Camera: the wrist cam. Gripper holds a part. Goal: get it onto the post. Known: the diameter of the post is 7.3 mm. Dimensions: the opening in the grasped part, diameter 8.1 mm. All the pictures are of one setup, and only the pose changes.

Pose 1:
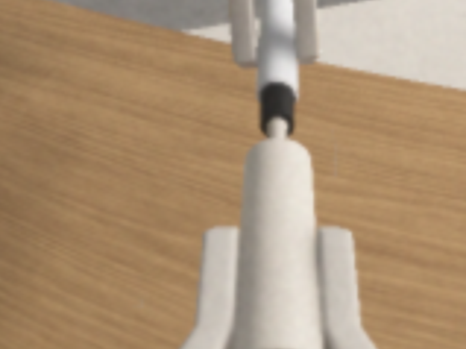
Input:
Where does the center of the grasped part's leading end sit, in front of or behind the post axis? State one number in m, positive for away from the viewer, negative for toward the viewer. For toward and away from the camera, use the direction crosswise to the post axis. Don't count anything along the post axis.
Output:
-0.0019
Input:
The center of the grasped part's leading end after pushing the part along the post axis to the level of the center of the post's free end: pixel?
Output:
(277, 139)

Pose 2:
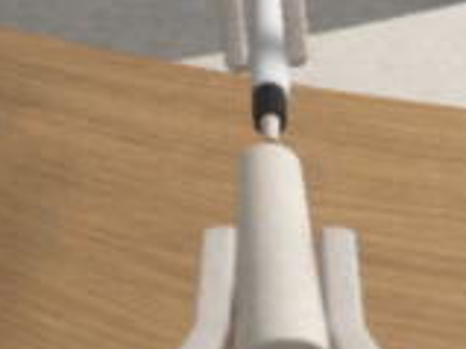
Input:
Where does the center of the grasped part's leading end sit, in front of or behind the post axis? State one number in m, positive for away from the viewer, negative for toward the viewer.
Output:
-0.0015
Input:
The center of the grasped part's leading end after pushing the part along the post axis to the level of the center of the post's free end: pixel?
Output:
(266, 135)

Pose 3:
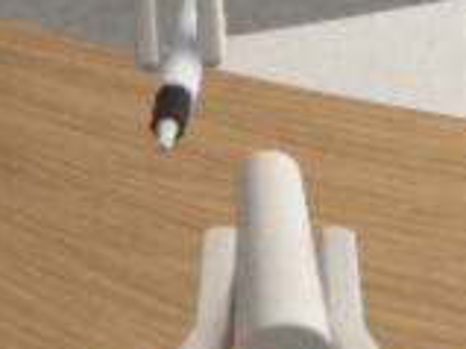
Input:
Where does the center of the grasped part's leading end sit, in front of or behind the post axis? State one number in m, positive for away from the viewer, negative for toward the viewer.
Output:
0.0015
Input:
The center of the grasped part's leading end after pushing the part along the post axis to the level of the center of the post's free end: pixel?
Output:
(267, 169)

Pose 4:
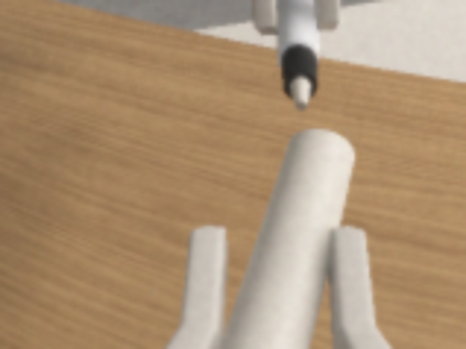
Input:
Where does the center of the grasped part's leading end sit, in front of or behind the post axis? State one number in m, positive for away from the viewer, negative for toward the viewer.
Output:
0.0033
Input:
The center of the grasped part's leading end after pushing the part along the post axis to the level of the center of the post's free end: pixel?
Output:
(318, 119)

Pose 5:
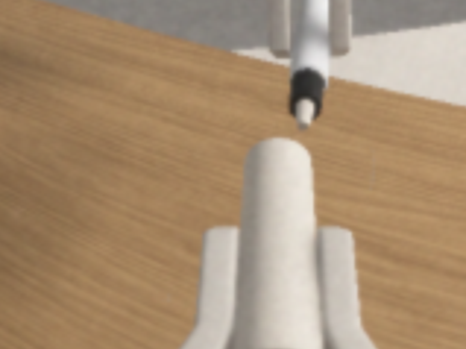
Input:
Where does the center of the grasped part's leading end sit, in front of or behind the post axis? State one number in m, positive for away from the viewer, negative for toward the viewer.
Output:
-0.0004
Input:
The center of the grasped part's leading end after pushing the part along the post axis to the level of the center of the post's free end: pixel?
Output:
(284, 121)

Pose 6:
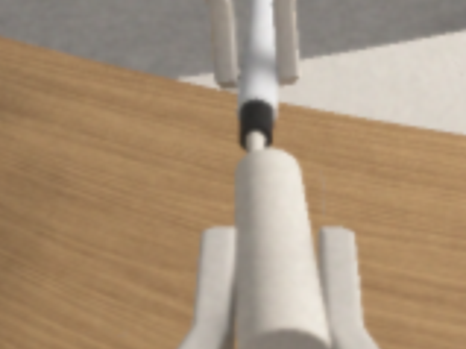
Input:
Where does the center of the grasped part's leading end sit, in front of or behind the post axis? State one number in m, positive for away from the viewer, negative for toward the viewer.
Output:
-0.0020
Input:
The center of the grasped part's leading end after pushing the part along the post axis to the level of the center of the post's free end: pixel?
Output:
(267, 150)

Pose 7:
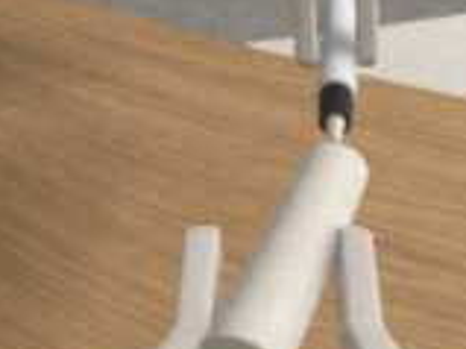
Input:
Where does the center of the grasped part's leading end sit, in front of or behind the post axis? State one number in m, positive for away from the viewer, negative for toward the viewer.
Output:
-0.0034
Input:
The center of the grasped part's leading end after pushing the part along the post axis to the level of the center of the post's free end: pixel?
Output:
(337, 128)

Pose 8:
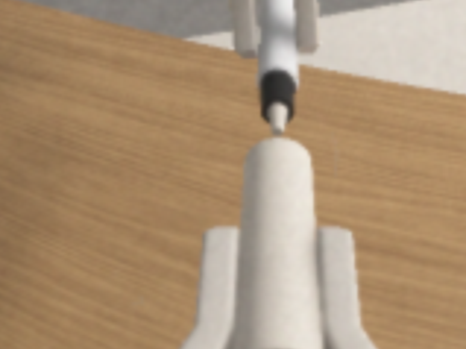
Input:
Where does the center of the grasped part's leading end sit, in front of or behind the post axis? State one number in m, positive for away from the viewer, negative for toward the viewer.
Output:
0.0000
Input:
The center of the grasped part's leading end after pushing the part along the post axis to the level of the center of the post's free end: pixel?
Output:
(277, 131)
